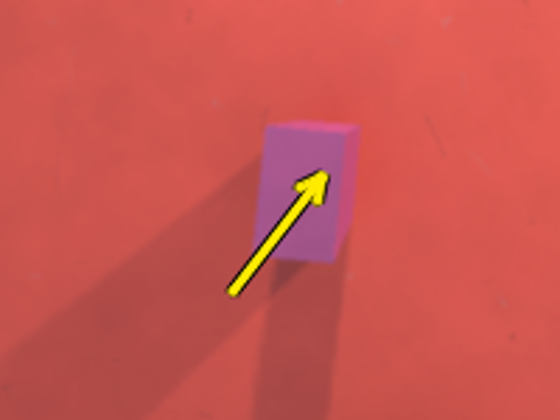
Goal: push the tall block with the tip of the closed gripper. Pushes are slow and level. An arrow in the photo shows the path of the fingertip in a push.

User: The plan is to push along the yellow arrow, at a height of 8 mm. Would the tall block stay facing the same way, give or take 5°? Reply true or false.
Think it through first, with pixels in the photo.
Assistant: The push goes from (232, 291) to (322, 176).
In the photo, it goes mostly up.
The center of mass is at (315, 180). Projected to the push's height, it's at (325, 171).
The push's line passes through the center of mass.
Pushing up, through the center of mass, slides it with almost no turn.
Answer: true
